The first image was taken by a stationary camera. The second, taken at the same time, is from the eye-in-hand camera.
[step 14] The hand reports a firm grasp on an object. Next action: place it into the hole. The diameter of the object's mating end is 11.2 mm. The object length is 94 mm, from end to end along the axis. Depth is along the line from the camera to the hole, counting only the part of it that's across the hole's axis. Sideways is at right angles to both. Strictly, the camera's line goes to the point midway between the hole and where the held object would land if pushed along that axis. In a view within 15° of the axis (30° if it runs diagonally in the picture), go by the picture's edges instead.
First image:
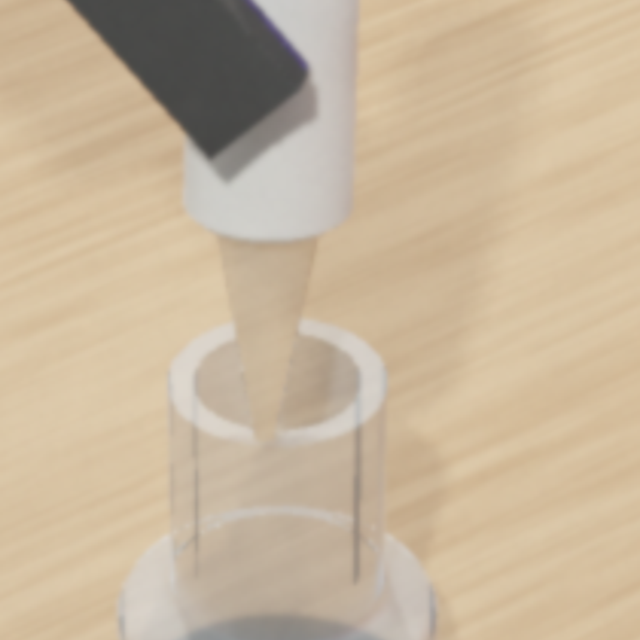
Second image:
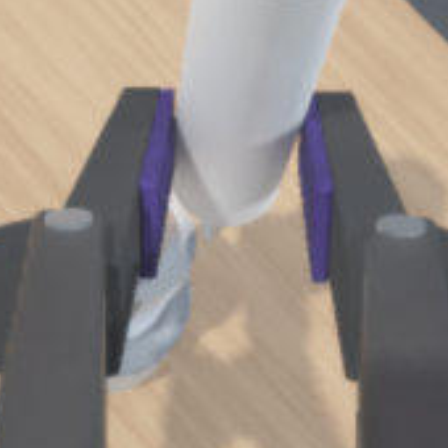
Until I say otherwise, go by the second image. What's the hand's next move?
Swing the object's top 8° right and 4° away from the camera, pivoting on its leading end. Shift the object 11.9 mm left and 6.7 mm towards the camera. Then guide it straight in.
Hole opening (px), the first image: x=277, y=380
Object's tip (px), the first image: x=264, y=436
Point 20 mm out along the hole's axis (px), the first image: x=277, y=224
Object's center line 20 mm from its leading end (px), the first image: x=267, y=262
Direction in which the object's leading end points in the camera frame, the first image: [-0.04, 0.90, 0.44]
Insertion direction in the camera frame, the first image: [-0.03, 0.83, 0.56]
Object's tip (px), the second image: x=210, y=234
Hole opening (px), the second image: x=130, y=236
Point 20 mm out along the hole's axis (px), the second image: x=151, y=193
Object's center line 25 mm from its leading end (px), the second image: x=224, y=178
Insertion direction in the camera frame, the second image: [-0.25, 0.37, 0.89]
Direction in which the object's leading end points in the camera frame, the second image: [-0.10, 0.38, 0.92]
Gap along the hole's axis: 2.7 mm
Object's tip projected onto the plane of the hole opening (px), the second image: x=207, y=239
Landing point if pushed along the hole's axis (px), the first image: x=264, y=457
